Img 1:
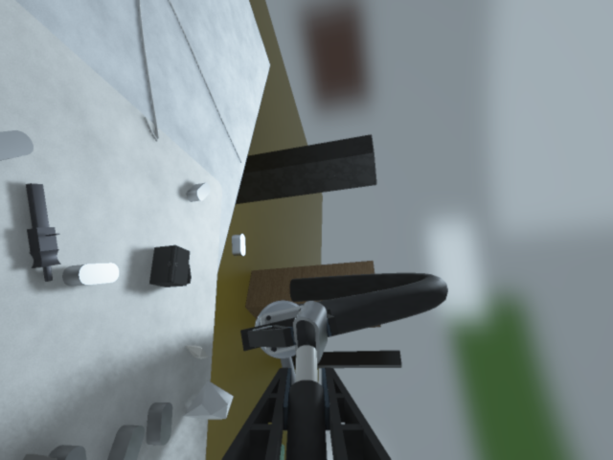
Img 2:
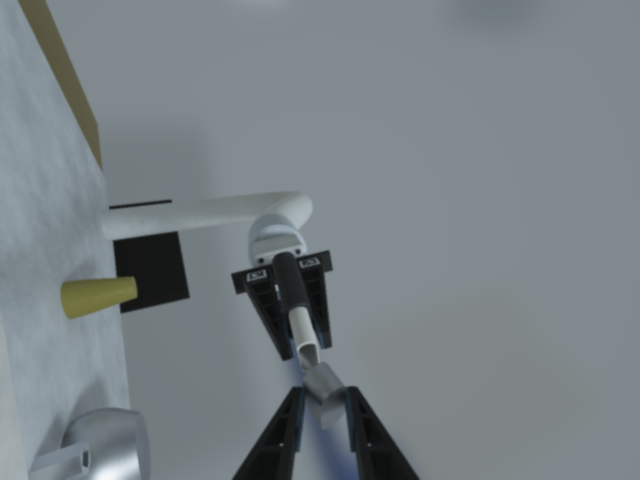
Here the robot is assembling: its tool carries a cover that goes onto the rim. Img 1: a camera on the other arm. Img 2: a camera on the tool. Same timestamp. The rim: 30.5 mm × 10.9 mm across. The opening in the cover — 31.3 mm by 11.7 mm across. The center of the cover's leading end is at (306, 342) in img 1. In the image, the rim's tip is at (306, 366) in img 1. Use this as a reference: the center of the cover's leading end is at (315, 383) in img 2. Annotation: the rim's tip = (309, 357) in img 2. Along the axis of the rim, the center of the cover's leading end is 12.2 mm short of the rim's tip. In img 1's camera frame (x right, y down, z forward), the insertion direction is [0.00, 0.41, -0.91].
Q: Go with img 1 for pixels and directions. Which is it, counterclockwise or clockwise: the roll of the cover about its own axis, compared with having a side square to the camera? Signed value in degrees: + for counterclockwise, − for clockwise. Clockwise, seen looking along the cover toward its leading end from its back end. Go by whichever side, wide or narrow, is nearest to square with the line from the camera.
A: -23
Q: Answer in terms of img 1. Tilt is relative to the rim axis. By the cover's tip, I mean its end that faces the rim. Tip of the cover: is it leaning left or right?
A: Left.
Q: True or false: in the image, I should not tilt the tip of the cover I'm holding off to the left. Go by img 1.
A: True
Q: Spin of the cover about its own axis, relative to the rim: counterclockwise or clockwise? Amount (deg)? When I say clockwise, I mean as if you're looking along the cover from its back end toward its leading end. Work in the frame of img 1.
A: Clockwise, 3°
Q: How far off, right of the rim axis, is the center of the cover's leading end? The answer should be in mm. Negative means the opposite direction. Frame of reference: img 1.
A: 0.0
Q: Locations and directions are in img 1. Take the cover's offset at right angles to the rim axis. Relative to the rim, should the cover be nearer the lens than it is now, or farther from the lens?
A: Farther
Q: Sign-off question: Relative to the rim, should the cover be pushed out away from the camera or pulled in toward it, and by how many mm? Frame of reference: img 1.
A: Out away from the camera, 5.7 mm
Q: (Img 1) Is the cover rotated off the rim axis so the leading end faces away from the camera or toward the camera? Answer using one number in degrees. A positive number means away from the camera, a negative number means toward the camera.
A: -1
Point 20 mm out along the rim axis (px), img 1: (306, 339)
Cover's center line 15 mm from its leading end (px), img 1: (314, 325)
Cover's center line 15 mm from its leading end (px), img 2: (332, 407)
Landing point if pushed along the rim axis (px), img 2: (310, 362)
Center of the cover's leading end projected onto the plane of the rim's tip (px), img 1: (306, 358)
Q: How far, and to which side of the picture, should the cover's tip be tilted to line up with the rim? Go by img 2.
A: 20° to the right
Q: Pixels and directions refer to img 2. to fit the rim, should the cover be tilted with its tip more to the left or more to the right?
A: right
